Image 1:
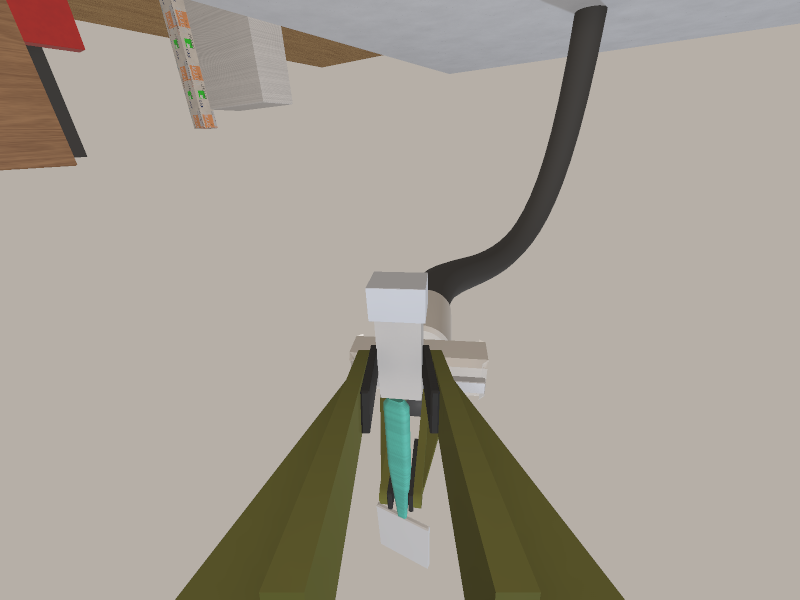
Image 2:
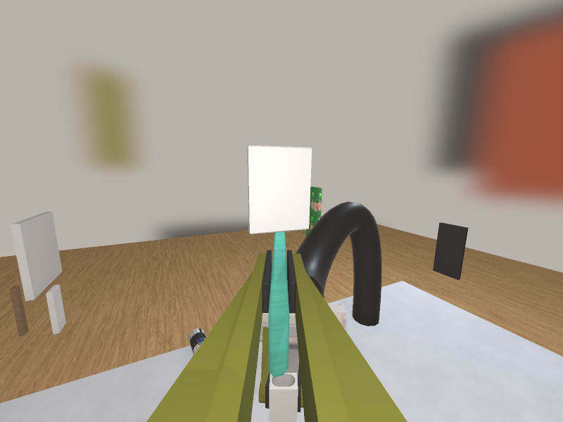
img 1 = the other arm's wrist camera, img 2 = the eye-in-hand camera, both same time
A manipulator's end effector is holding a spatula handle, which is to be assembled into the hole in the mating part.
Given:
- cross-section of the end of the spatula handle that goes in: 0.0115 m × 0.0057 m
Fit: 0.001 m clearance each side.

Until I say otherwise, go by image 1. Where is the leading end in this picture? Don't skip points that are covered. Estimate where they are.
(395, 398)
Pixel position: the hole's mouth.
(402, 390)
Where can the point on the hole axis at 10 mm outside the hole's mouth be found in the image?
(403, 408)
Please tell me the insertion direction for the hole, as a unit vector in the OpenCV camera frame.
[-0.03, -0.88, -0.47]
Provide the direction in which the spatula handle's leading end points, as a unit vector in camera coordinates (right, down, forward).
[-0.03, -0.88, -0.47]
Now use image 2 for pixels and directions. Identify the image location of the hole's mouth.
(283, 380)
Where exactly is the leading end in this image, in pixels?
(278, 373)
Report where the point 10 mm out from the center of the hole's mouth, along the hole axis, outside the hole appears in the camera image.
(283, 365)
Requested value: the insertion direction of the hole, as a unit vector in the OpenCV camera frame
[-0.01, 0.98, 0.21]
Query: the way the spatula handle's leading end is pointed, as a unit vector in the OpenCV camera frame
[-0.01, 0.98, 0.21]
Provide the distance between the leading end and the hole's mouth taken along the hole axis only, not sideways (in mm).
4.5
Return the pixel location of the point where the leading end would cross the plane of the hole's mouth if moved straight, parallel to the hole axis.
(278, 380)
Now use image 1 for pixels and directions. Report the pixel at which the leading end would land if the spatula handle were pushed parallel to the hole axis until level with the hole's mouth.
(395, 389)
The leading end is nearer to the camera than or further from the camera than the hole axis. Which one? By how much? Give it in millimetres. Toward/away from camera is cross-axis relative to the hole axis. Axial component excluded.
0.6 mm further
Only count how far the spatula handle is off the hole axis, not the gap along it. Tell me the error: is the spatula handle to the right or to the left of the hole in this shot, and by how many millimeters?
To the left, 2.8 millimeters
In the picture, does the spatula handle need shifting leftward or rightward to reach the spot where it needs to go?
It needs shifting rightward.
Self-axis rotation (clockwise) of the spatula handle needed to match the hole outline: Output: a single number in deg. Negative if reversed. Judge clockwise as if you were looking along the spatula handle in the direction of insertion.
18
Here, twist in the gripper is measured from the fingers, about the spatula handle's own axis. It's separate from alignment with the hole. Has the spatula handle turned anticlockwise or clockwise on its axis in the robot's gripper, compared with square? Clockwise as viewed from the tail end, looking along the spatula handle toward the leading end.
Anticlockwise
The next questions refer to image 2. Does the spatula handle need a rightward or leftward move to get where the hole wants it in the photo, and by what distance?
Rightward, 2.9 mm
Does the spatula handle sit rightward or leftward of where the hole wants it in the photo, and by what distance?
Leftward, 2.9 mm
